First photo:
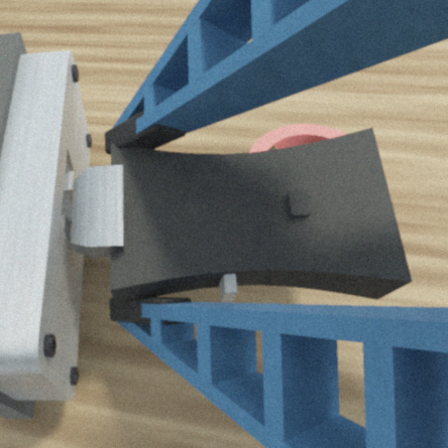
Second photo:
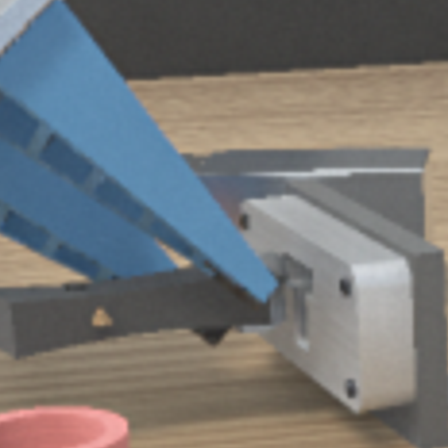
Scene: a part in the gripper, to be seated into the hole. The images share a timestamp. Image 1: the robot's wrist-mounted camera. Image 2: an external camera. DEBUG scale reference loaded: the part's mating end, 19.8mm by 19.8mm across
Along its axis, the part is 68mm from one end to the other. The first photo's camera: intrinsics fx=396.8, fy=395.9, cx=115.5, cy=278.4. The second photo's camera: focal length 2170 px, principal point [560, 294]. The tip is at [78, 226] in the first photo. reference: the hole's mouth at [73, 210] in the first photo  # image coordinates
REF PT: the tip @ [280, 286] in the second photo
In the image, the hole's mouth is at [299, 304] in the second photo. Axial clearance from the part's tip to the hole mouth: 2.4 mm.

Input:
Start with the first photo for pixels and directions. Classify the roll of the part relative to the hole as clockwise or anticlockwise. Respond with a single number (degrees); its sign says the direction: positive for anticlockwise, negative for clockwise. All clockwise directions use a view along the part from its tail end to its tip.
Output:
+8
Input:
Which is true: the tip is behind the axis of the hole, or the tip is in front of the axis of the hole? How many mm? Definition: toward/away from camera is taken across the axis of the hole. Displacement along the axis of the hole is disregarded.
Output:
6.8 mm in front
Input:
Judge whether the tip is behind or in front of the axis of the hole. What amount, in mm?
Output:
6.8 mm in front
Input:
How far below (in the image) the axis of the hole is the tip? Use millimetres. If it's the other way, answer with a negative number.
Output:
+3.9
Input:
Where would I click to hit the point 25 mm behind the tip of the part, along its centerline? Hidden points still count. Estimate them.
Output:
[182, 221]
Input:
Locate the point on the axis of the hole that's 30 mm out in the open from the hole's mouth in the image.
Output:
[190, 205]
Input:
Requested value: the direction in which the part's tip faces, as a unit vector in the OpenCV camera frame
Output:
[-1.00, 0.03, 0.09]
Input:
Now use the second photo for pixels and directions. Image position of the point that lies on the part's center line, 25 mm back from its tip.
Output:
[180, 299]
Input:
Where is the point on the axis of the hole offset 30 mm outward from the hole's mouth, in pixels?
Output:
[178, 320]
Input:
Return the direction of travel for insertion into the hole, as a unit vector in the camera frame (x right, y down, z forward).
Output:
[0.90, -0.13, 0.41]
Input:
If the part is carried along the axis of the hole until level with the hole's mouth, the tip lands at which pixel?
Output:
[289, 284]
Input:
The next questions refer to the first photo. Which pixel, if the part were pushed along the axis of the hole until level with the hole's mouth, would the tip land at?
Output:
[68, 226]
